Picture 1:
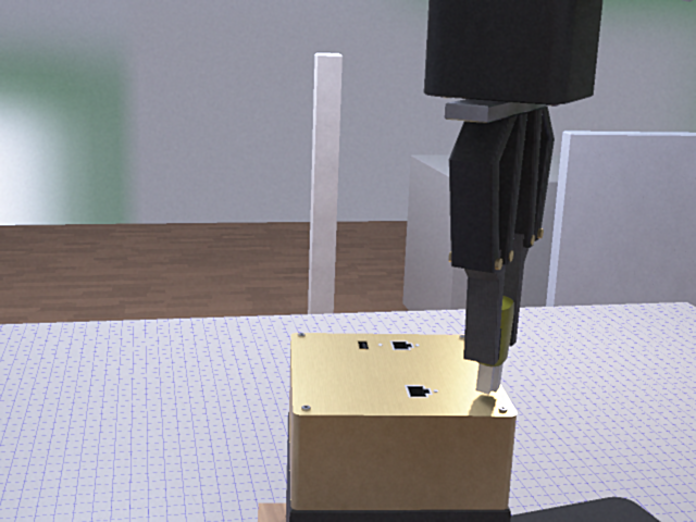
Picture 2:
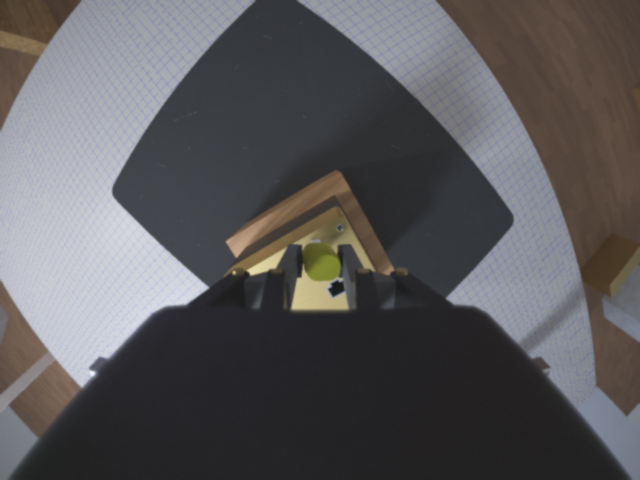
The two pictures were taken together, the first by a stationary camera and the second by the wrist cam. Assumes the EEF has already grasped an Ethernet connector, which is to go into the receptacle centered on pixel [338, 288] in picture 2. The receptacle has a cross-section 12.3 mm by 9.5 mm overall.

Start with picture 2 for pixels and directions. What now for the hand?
Tilt the Ethernet connector's tail end 6.2 degrees left and 3.8 degrees to the far side, pivoting on its tip. Roll it 30.4 degrees counterclockwise, as seen from its tail end. Move the Ethernet connector 13 mm right and 29 mm to the far side. Then slide it straight in.
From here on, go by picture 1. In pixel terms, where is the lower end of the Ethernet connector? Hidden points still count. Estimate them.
(486, 387)
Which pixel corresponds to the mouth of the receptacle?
(416, 391)
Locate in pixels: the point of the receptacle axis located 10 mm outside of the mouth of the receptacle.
(417, 370)
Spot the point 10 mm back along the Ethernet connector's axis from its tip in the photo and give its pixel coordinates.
(488, 367)
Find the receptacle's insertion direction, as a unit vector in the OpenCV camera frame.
[-0.04, 0.97, 0.26]
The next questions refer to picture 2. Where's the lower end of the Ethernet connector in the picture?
(315, 248)
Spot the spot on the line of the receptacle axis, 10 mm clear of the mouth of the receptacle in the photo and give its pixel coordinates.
(339, 295)
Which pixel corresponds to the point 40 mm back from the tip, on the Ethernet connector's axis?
(322, 267)
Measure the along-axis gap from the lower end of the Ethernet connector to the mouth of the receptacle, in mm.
3 mm
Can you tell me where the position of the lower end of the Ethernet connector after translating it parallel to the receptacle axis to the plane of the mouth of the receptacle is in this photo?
(315, 247)
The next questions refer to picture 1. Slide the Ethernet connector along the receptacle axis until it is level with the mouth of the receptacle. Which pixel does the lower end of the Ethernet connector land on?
(485, 393)
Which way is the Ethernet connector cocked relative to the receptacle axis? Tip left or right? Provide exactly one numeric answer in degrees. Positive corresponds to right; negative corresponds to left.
-2.1
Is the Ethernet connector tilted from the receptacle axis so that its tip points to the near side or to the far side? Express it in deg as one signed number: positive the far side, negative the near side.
7.0
